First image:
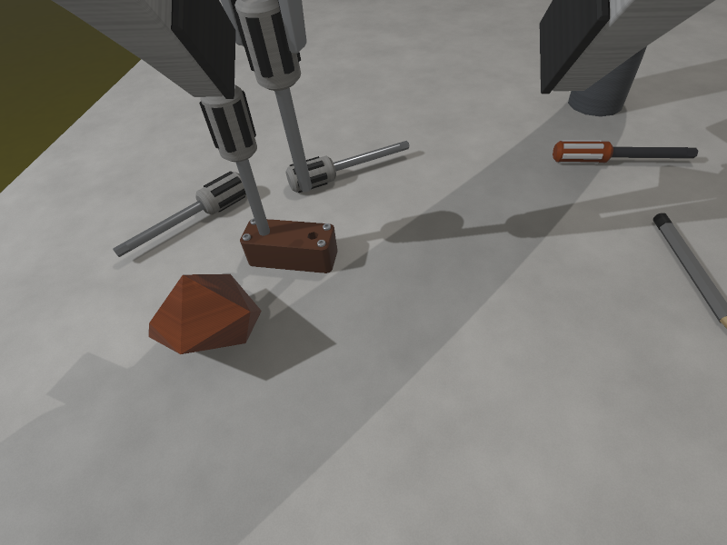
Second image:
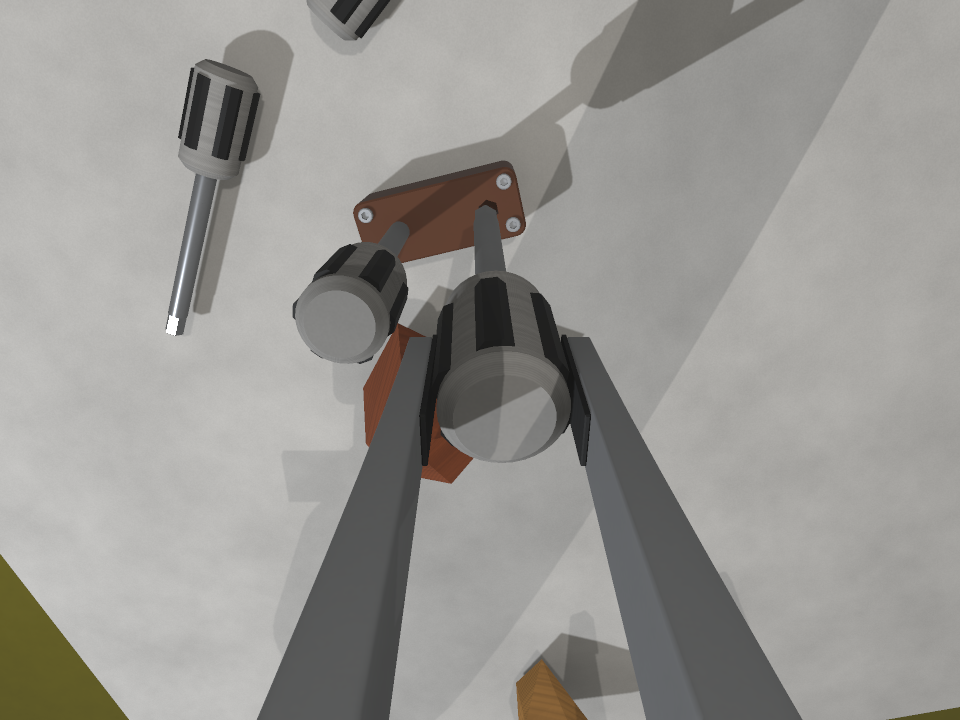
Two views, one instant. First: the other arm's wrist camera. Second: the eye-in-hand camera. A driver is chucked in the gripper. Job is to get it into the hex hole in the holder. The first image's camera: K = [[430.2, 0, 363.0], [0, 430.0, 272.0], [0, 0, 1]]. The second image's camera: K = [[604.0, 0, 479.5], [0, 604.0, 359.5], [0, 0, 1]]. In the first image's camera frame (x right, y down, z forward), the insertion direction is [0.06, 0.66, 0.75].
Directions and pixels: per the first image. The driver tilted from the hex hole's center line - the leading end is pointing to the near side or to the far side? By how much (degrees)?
6° to the far side
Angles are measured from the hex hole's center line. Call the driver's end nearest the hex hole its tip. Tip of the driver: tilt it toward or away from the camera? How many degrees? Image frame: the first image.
Toward, 6°
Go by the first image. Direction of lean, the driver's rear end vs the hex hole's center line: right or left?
left
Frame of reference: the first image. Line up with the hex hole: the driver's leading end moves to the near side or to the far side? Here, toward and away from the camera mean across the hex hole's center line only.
near side
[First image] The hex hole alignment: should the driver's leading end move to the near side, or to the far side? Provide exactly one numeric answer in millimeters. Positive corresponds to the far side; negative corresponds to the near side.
-5
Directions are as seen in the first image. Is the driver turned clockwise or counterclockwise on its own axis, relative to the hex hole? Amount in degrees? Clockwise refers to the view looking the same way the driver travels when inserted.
14° clockwise
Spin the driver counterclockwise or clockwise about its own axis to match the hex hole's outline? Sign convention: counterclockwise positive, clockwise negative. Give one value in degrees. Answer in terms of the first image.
14
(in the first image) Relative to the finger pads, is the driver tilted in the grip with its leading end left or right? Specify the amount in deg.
1° left
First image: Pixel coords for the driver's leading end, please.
(306, 188)
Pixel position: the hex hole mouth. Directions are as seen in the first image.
(312, 235)
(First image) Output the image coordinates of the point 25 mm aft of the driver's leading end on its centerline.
(299, 160)
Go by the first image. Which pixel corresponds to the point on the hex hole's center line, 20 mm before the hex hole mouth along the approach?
(308, 216)
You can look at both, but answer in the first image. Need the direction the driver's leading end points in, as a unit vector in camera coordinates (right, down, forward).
[0.07, 0.57, 0.82]
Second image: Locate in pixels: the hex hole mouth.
(488, 210)
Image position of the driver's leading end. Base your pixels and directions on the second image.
(485, 216)
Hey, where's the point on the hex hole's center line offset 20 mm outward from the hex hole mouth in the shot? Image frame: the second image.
(488, 219)
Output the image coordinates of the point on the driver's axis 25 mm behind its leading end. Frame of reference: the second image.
(487, 238)
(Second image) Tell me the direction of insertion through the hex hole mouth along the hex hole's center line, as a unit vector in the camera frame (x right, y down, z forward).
[0.01, -0.40, 0.92]
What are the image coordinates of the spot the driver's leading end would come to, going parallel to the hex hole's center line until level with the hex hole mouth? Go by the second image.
(485, 198)
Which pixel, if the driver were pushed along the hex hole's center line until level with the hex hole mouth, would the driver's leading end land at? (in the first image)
(314, 231)
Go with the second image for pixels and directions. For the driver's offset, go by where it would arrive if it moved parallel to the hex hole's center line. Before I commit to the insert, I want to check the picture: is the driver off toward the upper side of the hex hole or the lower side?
It's off toward the upper side in the picture.
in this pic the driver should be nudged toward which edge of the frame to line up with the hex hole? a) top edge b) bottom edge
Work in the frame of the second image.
b
